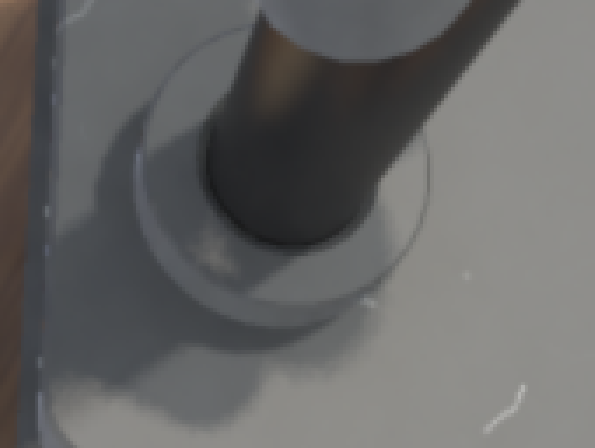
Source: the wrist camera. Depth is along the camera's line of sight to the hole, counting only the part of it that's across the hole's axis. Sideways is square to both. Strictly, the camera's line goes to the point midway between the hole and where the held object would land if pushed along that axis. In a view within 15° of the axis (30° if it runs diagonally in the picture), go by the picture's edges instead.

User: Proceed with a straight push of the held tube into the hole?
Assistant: Yes. It's lined up and straight, so slide it straight in.
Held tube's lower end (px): [290, 163]
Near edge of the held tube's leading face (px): [252, 231]
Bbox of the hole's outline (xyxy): [207, 83, 370, 245]
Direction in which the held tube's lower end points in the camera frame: [-0.30, 0.06, 0.95]
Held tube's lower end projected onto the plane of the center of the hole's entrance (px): [290, 164]
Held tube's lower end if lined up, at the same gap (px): [290, 163]
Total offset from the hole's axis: 0.0 mm
